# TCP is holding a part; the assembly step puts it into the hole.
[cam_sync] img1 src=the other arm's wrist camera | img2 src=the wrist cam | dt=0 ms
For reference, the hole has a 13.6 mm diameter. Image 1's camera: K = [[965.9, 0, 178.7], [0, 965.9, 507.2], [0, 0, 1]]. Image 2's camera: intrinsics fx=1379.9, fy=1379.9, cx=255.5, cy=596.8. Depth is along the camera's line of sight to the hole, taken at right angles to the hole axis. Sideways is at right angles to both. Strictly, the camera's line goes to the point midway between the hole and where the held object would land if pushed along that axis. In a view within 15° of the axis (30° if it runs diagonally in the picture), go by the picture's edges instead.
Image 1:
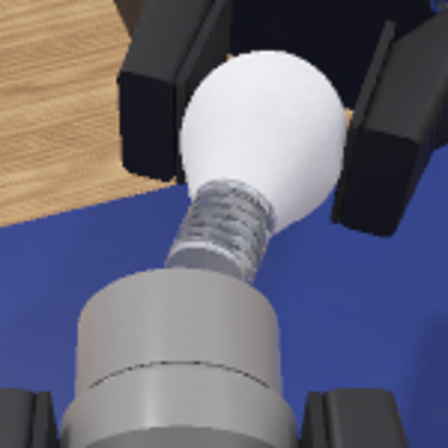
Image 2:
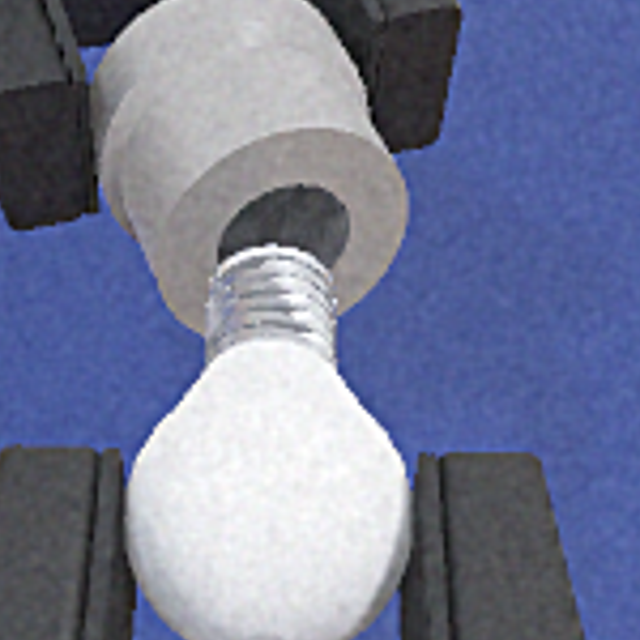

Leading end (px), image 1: x=206, y=278
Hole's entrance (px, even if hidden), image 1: x=178, y=333
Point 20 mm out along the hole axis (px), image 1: x=177, y=213
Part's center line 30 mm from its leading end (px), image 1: x=270, y=125
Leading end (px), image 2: x=272, y=290
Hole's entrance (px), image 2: x=284, y=243
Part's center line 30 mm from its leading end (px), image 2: x=267, y=558
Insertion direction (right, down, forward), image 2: [-0.31, -0.78, 0.55]
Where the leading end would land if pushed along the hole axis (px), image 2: x=247, y=239
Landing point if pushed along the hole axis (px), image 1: x=207, y=325

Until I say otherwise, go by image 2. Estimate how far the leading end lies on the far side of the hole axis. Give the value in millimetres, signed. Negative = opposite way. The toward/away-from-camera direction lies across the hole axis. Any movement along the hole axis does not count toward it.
-2.8

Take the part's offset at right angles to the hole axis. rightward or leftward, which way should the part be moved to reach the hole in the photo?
rightward

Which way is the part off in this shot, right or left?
It's off to the left.

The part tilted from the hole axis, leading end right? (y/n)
Yes

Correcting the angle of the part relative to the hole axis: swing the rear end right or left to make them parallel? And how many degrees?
Right, 19 degrees

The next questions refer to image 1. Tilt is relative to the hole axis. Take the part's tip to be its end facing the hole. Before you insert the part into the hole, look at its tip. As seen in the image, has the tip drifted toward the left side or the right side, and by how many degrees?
The left side, 19 degrees

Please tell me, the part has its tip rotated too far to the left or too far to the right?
Too far to the left.
